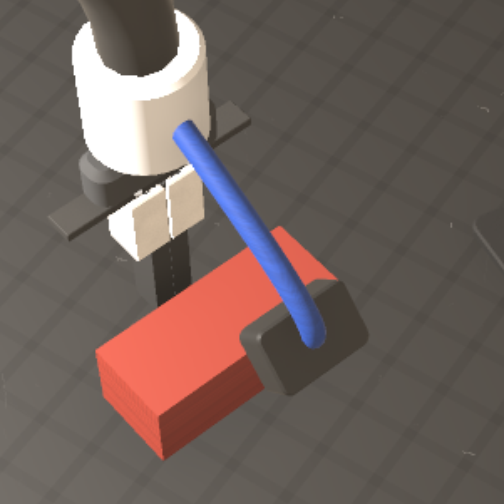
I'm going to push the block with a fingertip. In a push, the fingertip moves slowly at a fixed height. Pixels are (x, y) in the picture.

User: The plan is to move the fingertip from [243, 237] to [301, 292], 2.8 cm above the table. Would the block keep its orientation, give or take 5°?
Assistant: No
